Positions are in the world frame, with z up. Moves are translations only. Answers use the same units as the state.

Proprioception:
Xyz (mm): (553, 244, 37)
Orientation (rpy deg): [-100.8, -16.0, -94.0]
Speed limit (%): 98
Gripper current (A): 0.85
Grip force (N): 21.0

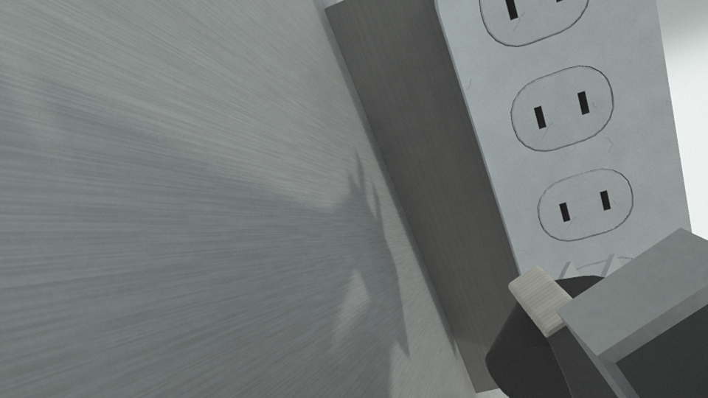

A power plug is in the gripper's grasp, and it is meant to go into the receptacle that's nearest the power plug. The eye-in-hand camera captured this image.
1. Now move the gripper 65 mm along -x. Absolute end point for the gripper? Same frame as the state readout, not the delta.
(488, 244, 37)
